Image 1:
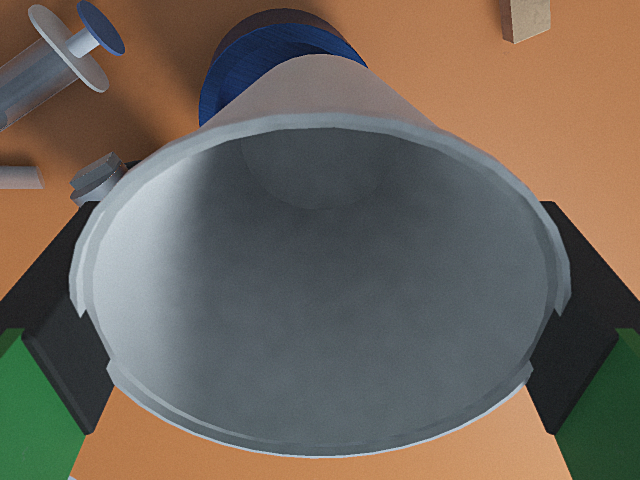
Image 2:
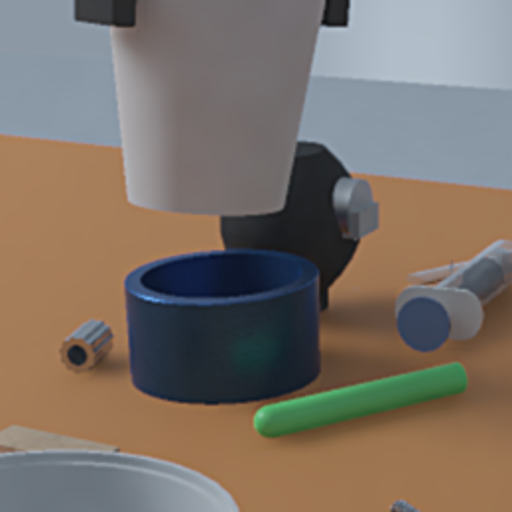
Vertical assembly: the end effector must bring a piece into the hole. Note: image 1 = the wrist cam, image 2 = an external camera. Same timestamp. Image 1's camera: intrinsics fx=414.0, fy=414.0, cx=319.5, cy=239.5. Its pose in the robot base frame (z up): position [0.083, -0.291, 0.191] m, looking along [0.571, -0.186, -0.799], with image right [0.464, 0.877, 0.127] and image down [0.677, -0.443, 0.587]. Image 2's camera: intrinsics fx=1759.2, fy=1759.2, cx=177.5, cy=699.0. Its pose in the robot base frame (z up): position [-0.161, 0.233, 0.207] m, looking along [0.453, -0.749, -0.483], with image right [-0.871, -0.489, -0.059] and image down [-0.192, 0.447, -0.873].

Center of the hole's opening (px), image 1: [291, 124]
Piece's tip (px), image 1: [320, 141]
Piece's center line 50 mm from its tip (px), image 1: [320, 230]
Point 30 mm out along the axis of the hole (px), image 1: [298, 157]
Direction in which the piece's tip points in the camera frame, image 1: [0.00, -0.60, 0.80]
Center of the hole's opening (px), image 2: [221, 275]
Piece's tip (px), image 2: [206, 202]
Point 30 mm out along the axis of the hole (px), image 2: [216, 189]
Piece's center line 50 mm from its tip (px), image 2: [213, 48]
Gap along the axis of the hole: 27.6 mm
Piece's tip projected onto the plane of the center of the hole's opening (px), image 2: [210, 281]
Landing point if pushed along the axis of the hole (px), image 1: [310, 112]
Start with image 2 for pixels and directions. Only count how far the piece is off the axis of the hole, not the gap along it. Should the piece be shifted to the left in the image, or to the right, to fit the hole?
It should be shifted to the right.
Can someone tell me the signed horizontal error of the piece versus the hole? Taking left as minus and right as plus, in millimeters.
-4.0 mm
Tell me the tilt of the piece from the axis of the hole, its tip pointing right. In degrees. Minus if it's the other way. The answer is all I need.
-6
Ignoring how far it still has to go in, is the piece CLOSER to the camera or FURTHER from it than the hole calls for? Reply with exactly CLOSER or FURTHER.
CLOSER
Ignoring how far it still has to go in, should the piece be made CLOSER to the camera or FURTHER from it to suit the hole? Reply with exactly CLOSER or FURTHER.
FURTHER
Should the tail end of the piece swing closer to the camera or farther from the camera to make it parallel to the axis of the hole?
Closer
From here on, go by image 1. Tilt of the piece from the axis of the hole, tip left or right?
Right
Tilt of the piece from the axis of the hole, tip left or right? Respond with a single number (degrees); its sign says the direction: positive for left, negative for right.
-7
